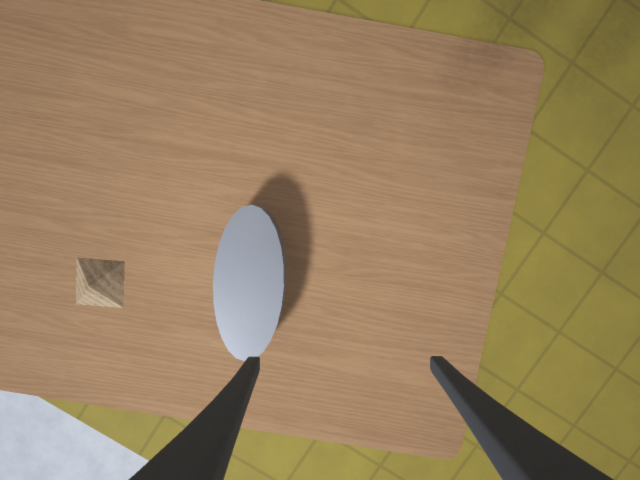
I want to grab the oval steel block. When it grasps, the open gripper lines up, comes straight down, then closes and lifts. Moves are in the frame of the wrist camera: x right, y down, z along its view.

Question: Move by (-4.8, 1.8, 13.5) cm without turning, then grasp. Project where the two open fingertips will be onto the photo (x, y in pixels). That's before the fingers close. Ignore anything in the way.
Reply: (222, 326) and (306, 326)

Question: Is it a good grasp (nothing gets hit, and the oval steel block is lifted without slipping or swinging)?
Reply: No

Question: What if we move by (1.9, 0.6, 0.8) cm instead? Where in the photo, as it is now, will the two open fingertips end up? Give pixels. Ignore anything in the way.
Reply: (313, 372) and (474, 371)

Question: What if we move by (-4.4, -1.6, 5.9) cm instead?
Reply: (192, 294) and (310, 294)
